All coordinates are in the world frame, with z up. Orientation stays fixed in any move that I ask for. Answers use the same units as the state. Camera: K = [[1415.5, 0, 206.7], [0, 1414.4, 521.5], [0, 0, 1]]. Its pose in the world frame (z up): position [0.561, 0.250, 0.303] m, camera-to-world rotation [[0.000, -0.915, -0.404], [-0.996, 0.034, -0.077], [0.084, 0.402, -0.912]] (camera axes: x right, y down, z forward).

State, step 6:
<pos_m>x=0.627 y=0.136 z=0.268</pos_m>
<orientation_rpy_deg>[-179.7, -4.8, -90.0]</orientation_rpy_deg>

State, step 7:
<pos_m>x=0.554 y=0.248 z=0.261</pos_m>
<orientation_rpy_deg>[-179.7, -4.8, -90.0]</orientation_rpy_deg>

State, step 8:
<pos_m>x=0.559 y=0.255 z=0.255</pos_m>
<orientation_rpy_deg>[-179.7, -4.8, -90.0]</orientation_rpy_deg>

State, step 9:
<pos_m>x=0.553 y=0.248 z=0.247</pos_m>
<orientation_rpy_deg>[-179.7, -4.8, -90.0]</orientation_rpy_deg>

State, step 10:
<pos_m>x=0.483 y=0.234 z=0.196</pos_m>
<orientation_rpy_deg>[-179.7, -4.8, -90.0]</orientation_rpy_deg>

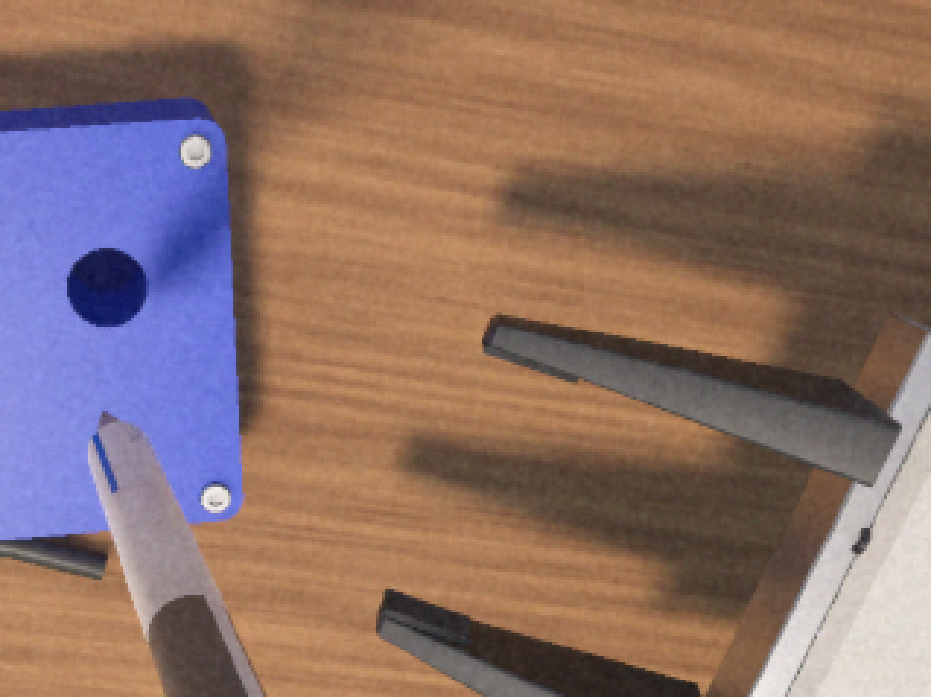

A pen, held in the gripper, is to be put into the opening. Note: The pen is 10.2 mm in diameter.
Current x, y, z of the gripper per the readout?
x=0.483 y=0.234 z=0.196

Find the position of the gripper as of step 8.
x=0.559 y=0.255 z=0.255

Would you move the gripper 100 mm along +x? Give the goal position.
x=0.583 y=0.234 z=0.196

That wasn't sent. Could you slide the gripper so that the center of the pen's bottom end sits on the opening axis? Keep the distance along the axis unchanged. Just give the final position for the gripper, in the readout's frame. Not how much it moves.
x=0.497 y=0.233 z=0.196
